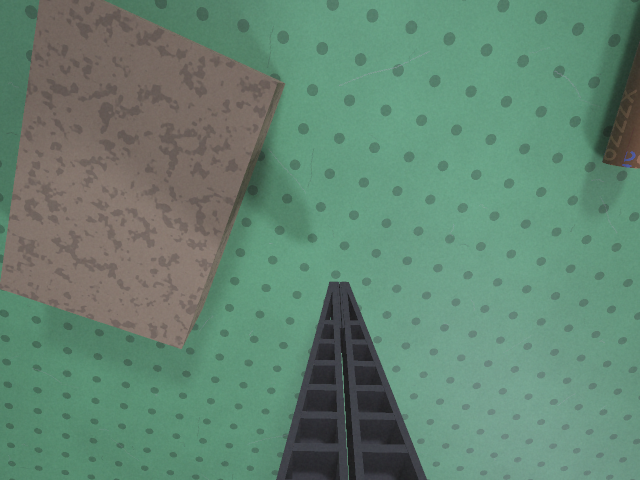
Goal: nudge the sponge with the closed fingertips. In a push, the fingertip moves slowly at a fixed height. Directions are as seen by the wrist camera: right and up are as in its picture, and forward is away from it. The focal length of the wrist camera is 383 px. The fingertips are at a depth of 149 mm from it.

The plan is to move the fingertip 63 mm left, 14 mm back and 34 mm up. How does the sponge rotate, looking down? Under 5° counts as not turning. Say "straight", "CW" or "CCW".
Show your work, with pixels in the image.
The push goes from [338, 294] to [159, 201].
In the image, it goes mostly left.
The center of mass is at [143, 185]. Projected to the push's height, it's at [137, 188].
The push's line passes through the center of mass.
Pushing left, through the center of mass, slides it with almost no turn.
Answer: straight

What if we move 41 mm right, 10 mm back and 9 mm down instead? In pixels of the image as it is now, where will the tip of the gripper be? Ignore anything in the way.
[454, 322]

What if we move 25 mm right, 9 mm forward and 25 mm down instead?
[397, 352]

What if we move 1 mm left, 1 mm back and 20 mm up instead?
[335, 243]

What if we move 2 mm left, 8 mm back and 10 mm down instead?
[334, 323]
